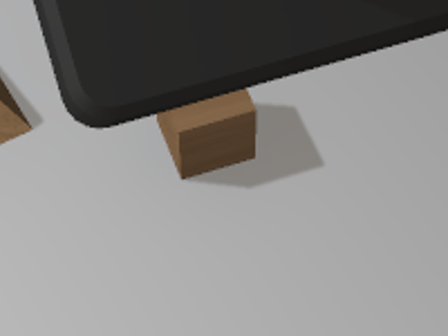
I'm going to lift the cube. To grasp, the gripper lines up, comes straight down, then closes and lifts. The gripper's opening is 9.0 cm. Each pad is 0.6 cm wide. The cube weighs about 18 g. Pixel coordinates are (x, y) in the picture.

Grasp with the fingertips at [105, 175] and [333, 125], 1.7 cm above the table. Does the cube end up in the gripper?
No.
